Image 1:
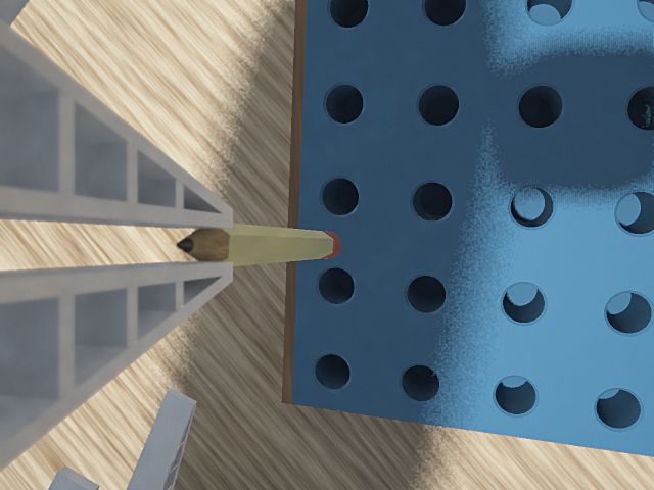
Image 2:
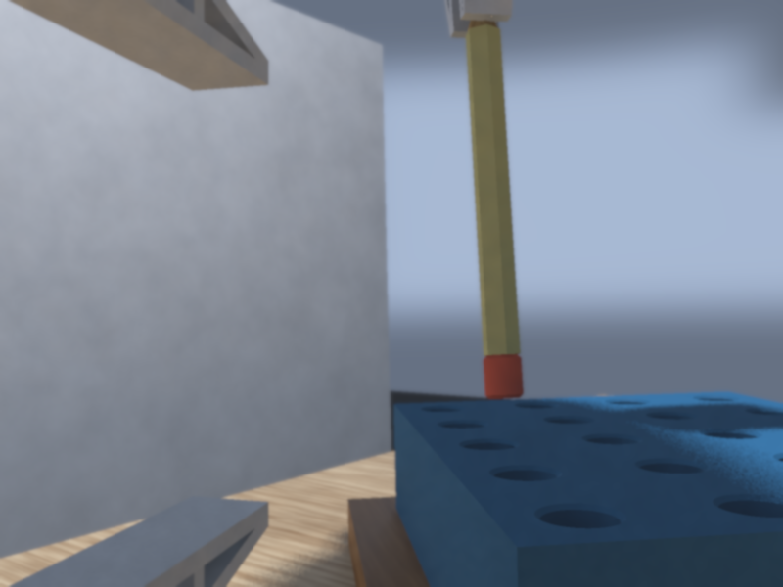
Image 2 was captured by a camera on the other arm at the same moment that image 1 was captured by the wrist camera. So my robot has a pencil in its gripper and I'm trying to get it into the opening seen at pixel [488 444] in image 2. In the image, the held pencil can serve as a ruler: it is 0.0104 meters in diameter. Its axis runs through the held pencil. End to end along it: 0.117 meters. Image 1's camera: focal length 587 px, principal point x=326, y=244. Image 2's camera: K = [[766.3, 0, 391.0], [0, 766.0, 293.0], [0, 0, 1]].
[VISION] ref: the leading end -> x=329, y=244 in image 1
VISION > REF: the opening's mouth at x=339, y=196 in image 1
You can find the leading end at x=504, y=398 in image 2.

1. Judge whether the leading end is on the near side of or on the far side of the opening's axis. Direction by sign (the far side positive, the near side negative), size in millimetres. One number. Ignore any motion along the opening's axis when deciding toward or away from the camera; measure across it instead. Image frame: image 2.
-18
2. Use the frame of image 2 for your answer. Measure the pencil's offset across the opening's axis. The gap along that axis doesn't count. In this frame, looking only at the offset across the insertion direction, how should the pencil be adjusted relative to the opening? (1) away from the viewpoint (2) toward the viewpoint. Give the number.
1
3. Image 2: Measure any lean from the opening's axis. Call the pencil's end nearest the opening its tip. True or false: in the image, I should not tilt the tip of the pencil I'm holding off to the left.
False
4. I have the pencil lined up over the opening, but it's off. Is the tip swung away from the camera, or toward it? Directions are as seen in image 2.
Toward the camera.
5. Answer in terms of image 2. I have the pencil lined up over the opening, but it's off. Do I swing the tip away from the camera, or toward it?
Away from the camera.
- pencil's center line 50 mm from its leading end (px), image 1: x=288, y=244
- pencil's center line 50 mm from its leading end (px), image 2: x=493, y=216
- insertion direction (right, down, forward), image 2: [0.02, 1.00, -0.01]
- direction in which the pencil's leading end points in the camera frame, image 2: [0.04, 0.99, -0.12]
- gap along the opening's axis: 16 mm
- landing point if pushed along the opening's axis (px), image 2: x=505, y=456
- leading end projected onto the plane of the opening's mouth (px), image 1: x=338, y=240
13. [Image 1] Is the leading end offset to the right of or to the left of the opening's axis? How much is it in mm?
0 mm
